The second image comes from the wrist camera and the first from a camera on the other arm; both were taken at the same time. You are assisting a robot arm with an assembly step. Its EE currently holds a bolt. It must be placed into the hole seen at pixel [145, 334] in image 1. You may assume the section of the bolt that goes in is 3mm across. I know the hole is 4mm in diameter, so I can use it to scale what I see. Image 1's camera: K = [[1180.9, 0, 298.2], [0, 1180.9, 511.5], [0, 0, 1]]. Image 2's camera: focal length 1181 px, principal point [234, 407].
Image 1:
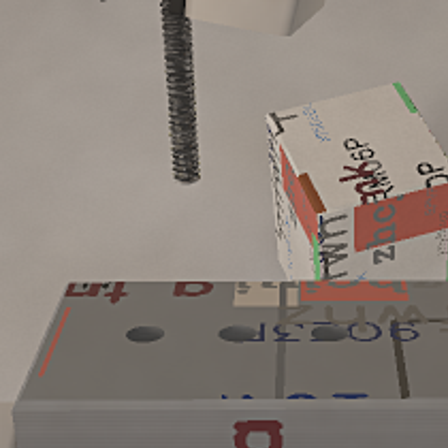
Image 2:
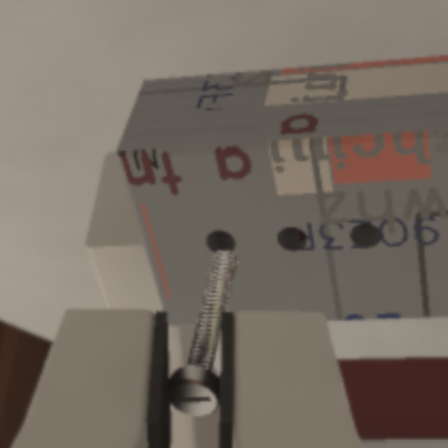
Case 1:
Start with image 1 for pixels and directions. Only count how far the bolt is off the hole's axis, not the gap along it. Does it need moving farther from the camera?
No.
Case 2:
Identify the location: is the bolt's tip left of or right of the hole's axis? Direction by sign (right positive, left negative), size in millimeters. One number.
5.3
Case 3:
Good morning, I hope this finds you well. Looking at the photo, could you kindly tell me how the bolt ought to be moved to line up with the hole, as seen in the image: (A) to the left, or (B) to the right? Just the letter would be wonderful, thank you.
A
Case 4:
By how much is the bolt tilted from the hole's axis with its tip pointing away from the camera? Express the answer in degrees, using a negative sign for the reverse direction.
2
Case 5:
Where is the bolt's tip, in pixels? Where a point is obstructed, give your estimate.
[186, 179]
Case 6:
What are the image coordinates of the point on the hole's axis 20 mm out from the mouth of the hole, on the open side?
[128, 137]
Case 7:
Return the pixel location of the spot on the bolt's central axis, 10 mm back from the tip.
[180, 79]
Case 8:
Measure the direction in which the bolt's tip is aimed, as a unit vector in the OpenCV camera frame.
[0.01, 0.82, 0.58]
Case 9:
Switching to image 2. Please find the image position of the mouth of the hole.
[220, 242]
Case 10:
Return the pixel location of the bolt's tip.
[225, 258]
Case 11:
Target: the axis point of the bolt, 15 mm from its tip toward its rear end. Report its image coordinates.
[204, 349]
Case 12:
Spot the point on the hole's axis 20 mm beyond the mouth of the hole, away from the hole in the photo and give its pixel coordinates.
[193, 347]
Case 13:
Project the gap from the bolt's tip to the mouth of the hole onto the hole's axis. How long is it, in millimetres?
13.4 mm
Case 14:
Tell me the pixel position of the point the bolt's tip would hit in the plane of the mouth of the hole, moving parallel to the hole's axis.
[242, 190]
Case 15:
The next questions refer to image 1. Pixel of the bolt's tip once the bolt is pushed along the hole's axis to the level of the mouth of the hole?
[194, 302]
